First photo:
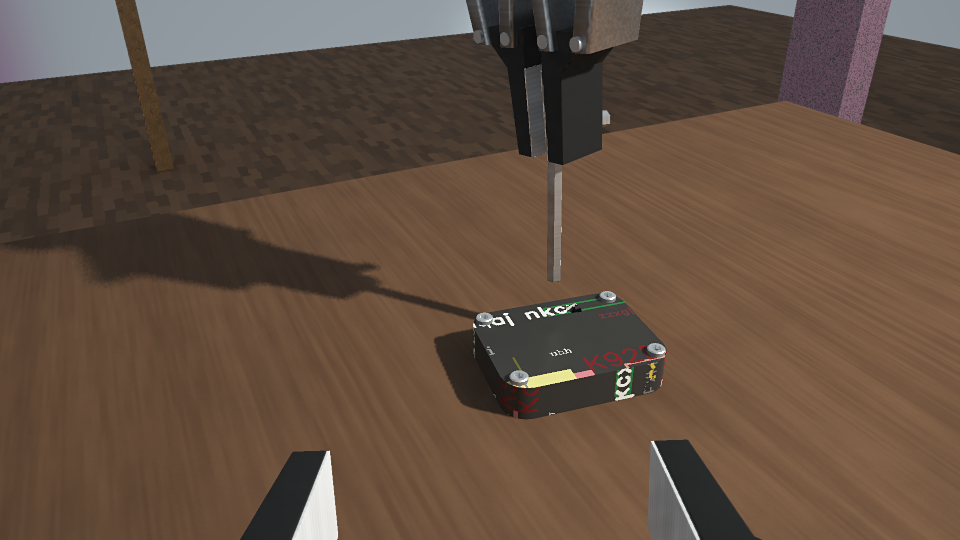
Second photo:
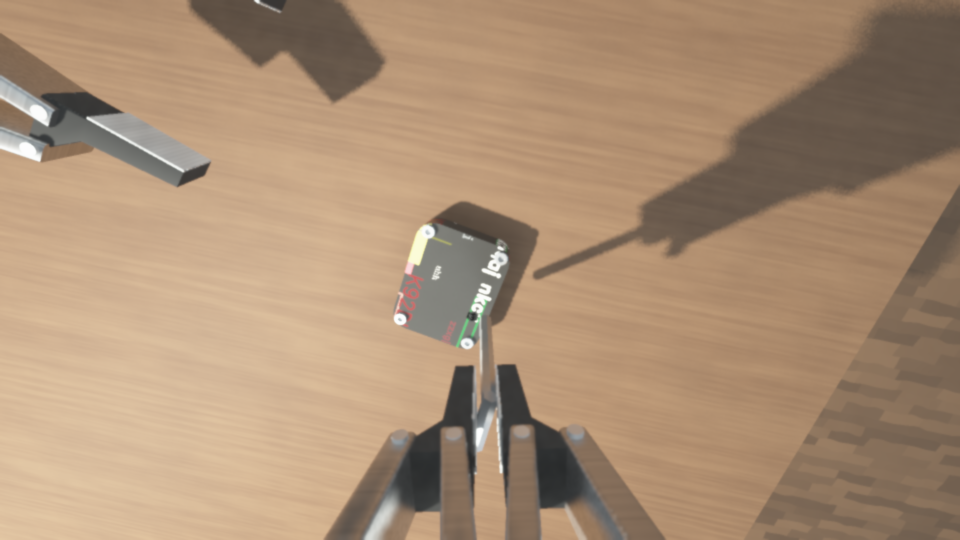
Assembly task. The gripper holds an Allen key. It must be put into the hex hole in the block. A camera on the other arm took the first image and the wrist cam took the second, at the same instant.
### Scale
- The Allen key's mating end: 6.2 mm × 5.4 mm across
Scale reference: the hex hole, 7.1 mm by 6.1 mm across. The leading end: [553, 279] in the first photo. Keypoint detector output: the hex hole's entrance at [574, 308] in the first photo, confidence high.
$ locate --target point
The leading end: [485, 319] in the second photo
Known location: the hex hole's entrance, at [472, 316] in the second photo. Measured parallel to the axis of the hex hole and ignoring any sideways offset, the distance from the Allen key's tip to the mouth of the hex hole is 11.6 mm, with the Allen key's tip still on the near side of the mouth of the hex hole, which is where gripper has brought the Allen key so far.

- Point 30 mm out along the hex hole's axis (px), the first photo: [578, 242]
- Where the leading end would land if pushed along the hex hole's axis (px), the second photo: [486, 309]
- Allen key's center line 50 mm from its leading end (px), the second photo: [488, 381]
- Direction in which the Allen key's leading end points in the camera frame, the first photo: [0.03, 0.92, 0.38]
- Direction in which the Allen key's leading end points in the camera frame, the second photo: [-0.01, -0.38, 0.92]
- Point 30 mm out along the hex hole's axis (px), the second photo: [465, 344]
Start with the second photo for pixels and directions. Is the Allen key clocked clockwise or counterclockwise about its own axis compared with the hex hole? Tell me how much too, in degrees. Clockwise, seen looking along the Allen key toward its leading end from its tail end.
Counterclockwise, 6 degrees
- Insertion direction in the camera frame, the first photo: [0.01, 0.88, 0.48]
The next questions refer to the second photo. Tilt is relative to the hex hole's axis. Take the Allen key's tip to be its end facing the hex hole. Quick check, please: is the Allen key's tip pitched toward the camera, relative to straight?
Yes
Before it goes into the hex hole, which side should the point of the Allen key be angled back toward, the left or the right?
It should be angled back toward the right.
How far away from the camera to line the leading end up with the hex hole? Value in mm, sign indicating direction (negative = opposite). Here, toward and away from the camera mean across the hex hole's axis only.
6
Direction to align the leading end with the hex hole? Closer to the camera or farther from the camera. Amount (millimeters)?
Farther, 6 mm
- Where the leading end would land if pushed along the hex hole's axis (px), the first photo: [552, 304]
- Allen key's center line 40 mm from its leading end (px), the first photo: [554, 182]
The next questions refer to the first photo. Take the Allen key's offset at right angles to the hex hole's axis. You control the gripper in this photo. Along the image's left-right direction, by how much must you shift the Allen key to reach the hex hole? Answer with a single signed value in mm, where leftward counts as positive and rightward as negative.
-9 mm
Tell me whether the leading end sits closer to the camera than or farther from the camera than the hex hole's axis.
Farther
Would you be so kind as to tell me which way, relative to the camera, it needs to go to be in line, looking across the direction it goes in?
Toward the camera
